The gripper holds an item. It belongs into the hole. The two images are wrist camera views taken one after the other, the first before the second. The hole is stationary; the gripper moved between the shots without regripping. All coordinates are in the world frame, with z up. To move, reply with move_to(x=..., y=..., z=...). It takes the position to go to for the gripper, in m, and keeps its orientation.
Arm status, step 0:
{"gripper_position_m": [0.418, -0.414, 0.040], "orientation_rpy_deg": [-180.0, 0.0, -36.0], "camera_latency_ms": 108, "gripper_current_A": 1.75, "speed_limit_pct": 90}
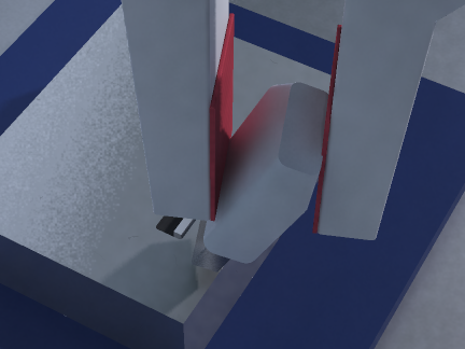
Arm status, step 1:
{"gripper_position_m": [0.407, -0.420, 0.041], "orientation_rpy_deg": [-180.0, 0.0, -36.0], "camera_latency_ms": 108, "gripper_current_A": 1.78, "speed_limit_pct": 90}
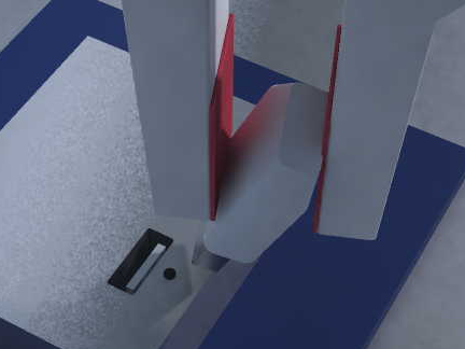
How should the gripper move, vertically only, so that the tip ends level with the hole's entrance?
move_to(x=0.407, y=-0.420, z=0.037)
